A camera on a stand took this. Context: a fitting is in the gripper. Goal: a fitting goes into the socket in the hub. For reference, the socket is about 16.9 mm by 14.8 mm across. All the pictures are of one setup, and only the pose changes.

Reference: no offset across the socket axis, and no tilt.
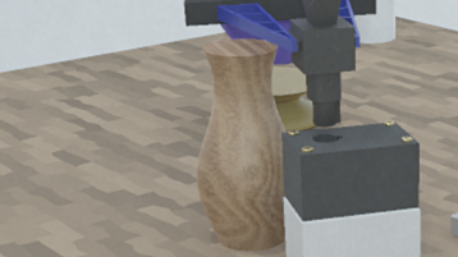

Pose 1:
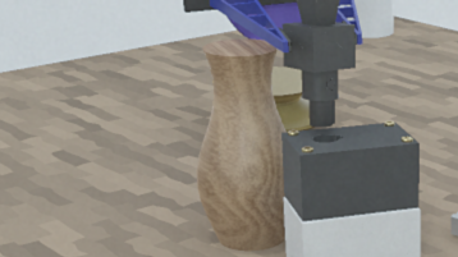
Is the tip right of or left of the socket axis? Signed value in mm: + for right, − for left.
-2.1
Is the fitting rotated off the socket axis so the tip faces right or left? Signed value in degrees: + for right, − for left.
0
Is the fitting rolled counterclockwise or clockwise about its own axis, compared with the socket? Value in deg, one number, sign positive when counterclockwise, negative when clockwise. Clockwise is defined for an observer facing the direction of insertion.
21
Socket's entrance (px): (325, 138)
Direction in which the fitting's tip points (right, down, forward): [-0.01, 0.94, 0.35]

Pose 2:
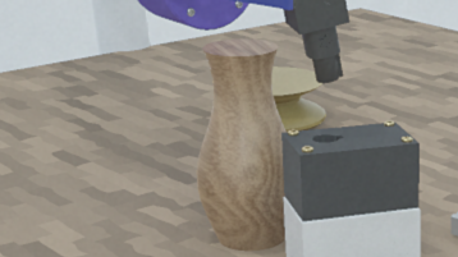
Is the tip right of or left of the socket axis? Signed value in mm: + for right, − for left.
2.4
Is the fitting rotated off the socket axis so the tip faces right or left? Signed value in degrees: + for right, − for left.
9
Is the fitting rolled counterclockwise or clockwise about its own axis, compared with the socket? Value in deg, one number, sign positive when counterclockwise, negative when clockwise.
1
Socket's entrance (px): (325, 138)
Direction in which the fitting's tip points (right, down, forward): [0.13, 0.85, 0.51]

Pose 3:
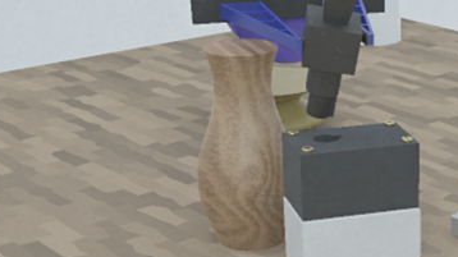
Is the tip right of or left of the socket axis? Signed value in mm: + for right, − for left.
-3.8
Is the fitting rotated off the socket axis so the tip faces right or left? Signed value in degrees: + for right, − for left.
-11
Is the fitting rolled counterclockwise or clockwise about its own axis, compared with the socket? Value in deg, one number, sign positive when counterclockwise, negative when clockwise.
-13
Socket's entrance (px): (325, 138)
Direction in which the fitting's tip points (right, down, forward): [-0.22, 0.79, 0.57]

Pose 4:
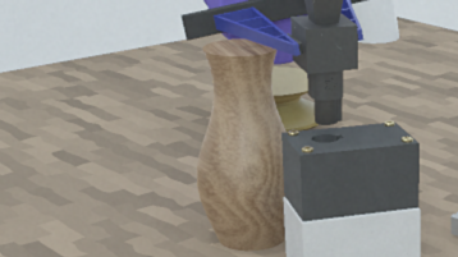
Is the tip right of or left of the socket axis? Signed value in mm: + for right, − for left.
0.9
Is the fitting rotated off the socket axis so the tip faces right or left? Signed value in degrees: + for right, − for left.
0
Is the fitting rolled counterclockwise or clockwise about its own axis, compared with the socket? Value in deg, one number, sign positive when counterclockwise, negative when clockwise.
2
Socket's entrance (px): (325, 138)
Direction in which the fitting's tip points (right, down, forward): [-0.02, 0.88, 0.47]

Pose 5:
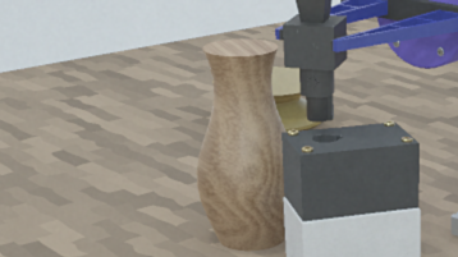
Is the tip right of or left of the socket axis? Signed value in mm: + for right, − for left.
-3.6
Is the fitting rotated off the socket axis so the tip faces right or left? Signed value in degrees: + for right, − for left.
0
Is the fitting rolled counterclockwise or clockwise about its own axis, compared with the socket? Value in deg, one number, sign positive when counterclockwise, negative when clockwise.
-30
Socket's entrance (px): (325, 138)
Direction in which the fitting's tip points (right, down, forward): [-0.01, 0.89, 0.45]

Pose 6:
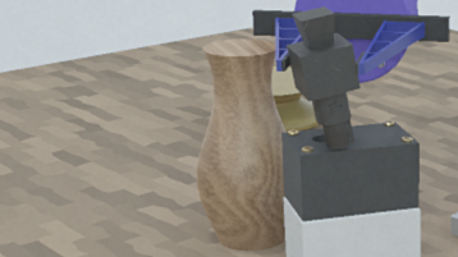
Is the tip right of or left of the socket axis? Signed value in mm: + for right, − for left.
7.0
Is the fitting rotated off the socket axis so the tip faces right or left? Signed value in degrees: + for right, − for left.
9
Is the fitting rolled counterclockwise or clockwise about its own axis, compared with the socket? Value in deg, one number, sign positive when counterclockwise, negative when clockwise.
0
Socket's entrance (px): (325, 138)
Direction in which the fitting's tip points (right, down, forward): [0.14, 0.86, 0.49]

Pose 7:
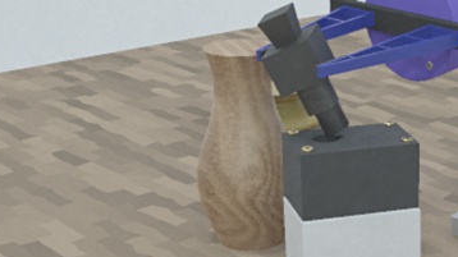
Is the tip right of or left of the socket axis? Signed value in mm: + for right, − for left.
5.9
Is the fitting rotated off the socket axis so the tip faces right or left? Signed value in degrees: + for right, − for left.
25
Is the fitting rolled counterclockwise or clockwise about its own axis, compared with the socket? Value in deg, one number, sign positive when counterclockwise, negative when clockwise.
-27
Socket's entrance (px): (325, 138)
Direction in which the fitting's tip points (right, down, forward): [0.41, 0.80, 0.44]
